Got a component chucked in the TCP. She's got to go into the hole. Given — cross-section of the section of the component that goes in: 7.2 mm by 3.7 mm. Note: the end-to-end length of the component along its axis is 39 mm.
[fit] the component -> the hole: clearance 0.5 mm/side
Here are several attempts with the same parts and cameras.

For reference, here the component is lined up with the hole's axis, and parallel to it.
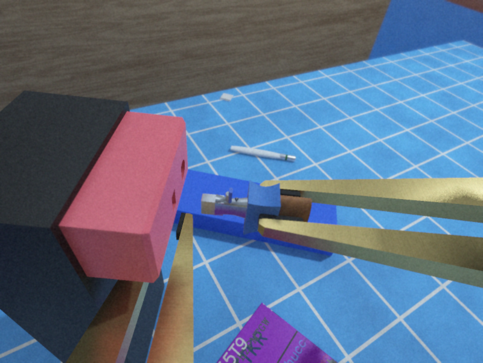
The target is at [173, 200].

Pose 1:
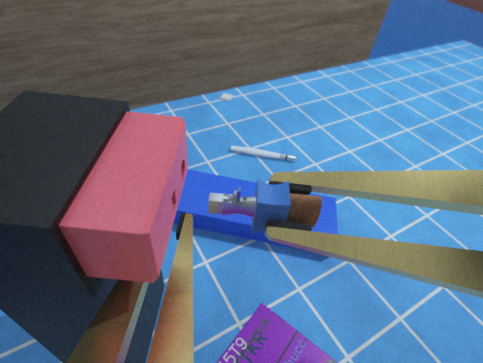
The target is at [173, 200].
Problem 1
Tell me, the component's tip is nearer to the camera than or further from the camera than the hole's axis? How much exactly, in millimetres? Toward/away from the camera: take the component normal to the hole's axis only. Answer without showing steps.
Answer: nearer, 2.5 mm

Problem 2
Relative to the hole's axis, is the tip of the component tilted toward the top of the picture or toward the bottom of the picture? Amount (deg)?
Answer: down, 1°

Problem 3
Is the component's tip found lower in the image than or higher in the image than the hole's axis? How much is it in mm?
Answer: higher, 0.5 mm

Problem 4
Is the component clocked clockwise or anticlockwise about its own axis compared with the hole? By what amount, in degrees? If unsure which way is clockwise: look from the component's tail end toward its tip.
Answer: anticlockwise, 1°

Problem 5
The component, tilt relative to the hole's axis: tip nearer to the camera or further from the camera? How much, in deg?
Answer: 0°

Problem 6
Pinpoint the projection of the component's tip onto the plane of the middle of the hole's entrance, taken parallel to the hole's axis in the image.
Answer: [172, 199]

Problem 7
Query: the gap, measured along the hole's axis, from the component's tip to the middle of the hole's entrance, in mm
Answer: 13.1 mm

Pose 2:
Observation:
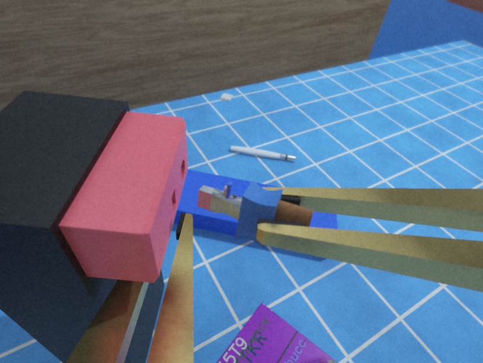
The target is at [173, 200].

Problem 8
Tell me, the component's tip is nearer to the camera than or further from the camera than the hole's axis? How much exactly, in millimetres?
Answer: nearer, 3.9 mm

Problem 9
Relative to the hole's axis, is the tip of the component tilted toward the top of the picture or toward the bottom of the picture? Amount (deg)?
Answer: up, 12°

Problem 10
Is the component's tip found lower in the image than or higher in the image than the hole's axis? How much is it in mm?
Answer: higher, 2.8 mm

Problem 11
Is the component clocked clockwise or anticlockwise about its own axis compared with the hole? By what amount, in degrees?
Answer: clockwise, 14°

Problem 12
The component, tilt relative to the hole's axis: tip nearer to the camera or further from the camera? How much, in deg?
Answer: further, 12°

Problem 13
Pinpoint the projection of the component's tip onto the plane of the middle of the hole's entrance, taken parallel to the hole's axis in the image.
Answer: [172, 192]

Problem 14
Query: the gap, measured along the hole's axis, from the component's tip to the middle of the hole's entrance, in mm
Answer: 9.7 mm

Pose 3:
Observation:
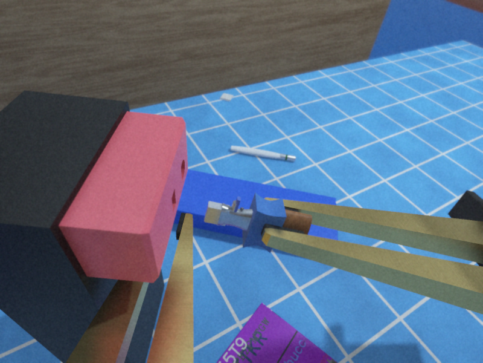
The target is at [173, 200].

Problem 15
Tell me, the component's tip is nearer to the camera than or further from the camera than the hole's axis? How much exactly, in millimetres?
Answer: further, 1.2 mm

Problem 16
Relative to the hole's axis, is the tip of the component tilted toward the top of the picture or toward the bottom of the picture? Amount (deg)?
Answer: up, 6°

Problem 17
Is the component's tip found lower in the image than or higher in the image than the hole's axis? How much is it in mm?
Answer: lower, 2.7 mm

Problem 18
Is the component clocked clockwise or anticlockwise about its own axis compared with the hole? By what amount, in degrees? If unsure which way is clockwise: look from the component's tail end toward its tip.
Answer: clockwise, 13°

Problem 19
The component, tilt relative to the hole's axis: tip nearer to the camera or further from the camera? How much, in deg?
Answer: nearer, 8°

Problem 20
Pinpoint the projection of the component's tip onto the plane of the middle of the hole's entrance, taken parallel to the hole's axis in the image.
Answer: [173, 208]

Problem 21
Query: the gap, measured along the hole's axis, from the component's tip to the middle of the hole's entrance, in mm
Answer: 12.2 mm

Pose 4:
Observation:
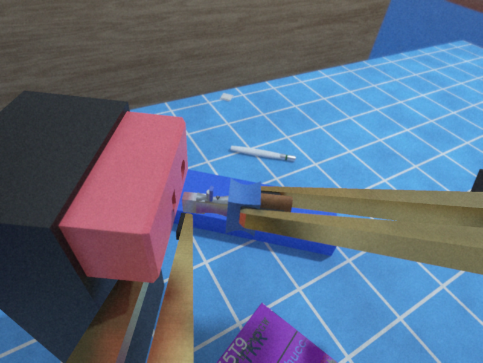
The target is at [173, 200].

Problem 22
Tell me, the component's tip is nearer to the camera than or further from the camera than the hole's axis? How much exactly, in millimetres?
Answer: further, 0.1 mm

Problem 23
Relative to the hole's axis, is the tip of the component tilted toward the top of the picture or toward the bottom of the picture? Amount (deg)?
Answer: 0°

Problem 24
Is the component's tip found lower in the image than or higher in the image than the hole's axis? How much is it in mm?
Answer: lower, 0.1 mm

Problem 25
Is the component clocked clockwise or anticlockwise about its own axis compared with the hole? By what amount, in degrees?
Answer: 0°

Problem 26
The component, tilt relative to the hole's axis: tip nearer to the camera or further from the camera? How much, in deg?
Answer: 0°

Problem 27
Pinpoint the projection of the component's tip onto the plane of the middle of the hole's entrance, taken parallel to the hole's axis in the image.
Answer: [173, 201]

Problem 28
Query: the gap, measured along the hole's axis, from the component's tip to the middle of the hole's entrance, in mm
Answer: 3.5 mm

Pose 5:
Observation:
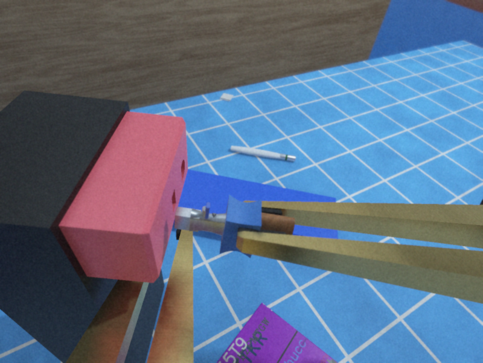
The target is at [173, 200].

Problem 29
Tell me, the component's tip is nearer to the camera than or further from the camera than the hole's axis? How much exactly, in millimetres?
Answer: nearer, 9.0 mm

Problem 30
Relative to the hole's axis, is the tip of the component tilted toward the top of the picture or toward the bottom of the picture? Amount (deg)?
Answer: up, 3°

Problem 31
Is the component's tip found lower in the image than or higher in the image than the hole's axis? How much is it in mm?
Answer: lower, 5.8 mm

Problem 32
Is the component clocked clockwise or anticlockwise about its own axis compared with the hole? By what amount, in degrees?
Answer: clockwise, 2°

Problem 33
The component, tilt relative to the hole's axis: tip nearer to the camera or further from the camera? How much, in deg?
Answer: nearer, 3°

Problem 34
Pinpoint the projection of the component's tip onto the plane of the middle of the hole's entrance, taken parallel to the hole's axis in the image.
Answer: [166, 216]

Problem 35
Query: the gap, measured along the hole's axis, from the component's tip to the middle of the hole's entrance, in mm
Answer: 3.0 mm

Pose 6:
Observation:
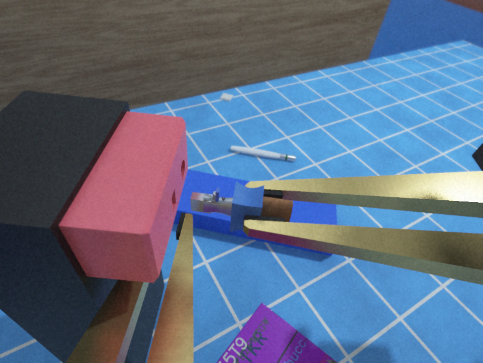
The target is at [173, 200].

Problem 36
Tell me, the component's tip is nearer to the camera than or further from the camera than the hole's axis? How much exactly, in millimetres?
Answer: further, 8.9 mm

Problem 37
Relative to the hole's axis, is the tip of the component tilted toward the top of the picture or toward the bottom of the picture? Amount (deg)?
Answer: up, 2°

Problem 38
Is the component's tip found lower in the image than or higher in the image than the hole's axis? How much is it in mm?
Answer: higher, 0.5 mm

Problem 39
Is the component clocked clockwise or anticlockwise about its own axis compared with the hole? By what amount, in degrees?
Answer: anticlockwise, 1°

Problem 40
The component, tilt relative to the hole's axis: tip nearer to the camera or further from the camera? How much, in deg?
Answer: further, 3°

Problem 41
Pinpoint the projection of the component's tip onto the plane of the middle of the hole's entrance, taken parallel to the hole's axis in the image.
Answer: [178, 199]

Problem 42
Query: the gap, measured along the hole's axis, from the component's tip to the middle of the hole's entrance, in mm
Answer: 5.3 mm

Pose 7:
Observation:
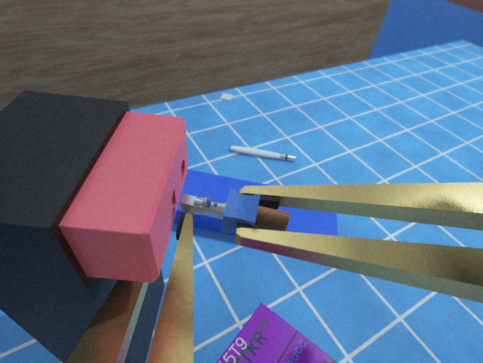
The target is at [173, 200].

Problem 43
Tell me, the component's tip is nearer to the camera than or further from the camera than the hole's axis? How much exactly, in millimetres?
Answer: further, 1.2 mm

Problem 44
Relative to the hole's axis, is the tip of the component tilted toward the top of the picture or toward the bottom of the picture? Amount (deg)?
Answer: up, 7°

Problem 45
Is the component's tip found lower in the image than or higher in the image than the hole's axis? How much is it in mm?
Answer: lower, 0.2 mm

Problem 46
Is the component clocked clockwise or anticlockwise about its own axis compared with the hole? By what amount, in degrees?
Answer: anticlockwise, 16°

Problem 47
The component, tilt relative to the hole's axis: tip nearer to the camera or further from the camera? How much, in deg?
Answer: further, 2°

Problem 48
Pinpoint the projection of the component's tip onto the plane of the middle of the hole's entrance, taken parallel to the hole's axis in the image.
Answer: [174, 201]

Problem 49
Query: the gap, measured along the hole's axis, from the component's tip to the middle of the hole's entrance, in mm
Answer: 2.9 mm
